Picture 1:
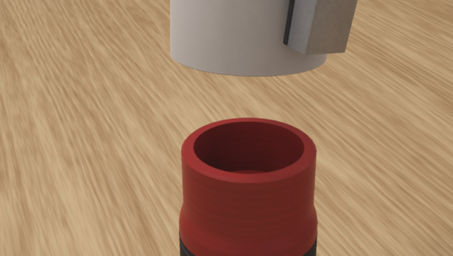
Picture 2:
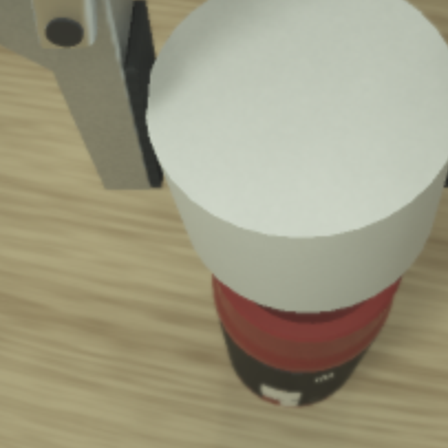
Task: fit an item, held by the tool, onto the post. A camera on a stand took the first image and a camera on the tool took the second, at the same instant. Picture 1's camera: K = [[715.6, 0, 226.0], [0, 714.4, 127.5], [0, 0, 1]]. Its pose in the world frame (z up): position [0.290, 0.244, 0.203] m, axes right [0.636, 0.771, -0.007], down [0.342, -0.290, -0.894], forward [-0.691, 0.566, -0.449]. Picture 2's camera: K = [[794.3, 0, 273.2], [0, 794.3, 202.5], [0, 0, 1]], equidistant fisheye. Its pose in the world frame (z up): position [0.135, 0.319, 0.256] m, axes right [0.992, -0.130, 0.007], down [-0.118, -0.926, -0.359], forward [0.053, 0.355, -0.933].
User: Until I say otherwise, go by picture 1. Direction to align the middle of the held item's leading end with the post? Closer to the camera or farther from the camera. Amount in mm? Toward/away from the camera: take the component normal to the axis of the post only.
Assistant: closer, 1.6 mm

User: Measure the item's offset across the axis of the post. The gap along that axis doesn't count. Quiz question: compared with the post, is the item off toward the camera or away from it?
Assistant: Away from it

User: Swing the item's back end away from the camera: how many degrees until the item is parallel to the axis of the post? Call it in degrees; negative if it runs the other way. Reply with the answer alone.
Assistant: -5.8

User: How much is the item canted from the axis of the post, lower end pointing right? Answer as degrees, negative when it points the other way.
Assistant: -1.6

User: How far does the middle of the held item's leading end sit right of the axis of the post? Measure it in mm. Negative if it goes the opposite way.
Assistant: -0.4
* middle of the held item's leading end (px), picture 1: (248, 54)
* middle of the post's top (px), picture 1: (248, 145)
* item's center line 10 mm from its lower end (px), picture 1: (249, 19)
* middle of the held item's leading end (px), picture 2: (308, 190)
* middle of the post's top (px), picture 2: (309, 244)
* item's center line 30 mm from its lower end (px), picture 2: (303, 92)
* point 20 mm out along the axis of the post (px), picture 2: (315, 210)
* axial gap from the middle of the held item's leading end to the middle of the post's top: 28.1 mm
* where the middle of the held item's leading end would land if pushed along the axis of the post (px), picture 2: (302, 242)
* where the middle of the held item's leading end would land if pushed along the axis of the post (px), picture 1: (247, 143)
